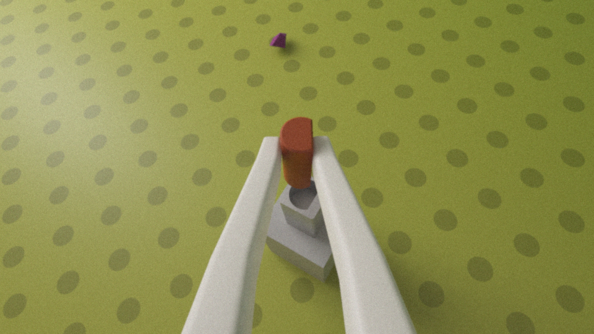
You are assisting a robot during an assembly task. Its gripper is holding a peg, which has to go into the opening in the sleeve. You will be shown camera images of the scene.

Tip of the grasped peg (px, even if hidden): (300, 173)
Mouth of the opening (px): (305, 194)
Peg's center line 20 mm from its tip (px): (300, 158)
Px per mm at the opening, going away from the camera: 1.4
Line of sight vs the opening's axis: 23°
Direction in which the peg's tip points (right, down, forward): [0.00, 0.42, 0.91]
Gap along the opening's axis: 29 mm
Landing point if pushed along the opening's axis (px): (303, 193)
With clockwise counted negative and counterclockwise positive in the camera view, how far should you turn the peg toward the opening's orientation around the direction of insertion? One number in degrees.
-31°
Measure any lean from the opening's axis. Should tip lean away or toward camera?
toward
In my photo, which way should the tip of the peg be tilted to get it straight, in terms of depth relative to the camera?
Toward the camera
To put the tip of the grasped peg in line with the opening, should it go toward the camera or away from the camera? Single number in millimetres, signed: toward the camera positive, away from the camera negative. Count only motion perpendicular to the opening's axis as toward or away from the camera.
0
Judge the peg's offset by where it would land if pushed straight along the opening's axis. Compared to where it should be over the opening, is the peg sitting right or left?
left
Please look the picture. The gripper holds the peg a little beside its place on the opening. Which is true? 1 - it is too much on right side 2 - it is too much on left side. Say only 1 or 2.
2
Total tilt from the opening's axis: 5°
